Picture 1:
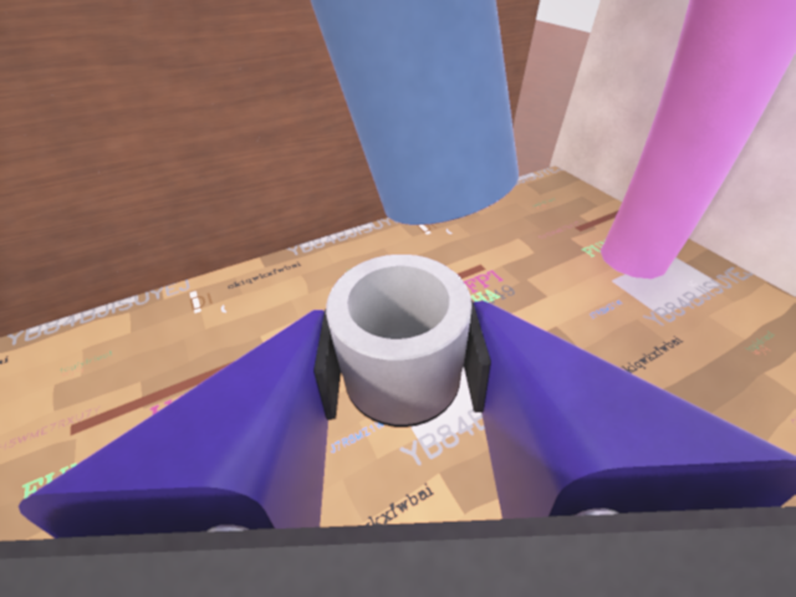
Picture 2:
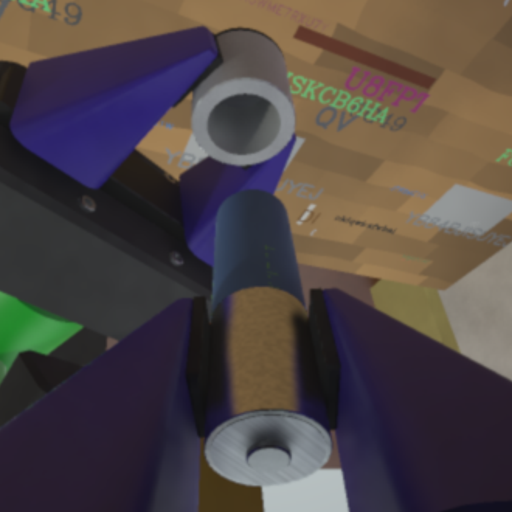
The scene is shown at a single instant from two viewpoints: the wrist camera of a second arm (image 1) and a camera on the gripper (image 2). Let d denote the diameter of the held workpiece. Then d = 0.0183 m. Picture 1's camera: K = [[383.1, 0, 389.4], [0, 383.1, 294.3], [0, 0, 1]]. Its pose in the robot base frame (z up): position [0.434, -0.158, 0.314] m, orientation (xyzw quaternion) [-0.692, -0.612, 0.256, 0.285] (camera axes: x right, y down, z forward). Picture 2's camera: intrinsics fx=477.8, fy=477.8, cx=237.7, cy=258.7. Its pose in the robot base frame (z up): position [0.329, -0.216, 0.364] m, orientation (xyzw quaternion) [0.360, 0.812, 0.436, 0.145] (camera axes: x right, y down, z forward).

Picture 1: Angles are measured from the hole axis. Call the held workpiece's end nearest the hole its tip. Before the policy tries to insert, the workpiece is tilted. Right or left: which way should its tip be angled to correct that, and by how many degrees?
Left, 16 degrees

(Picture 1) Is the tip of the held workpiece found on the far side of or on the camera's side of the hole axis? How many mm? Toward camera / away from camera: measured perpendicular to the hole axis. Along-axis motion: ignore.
Camera's side, 5.0 mm

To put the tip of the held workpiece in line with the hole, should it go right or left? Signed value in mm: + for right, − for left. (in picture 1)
-8.3

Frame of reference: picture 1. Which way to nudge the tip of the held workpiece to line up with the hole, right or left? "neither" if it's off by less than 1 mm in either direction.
Left

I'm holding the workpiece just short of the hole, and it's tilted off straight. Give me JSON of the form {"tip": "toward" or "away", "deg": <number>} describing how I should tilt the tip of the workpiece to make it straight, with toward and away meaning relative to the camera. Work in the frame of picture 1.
{"tip": "away", "deg": 9}

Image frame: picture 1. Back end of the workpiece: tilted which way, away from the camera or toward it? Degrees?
Away from the camera, 9°

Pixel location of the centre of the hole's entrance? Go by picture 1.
(398, 299)

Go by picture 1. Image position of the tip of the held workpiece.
(449, 193)

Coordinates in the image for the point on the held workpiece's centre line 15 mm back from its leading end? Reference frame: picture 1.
(420, 73)

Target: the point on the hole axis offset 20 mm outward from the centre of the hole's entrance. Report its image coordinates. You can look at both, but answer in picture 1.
(393, 211)

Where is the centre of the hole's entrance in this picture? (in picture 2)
(243, 126)

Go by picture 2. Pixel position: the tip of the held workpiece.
(252, 221)

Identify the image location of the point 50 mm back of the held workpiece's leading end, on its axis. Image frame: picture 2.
(262, 371)

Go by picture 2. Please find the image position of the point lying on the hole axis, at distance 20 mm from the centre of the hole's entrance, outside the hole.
(248, 176)

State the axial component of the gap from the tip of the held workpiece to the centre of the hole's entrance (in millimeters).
25.9 mm

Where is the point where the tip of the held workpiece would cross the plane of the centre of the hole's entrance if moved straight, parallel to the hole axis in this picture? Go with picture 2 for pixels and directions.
(246, 153)

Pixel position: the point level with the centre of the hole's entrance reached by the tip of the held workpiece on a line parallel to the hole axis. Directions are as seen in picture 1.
(441, 318)

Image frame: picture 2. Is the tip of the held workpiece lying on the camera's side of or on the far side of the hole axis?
Far side

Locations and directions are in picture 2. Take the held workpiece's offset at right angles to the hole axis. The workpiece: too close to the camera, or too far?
Too far
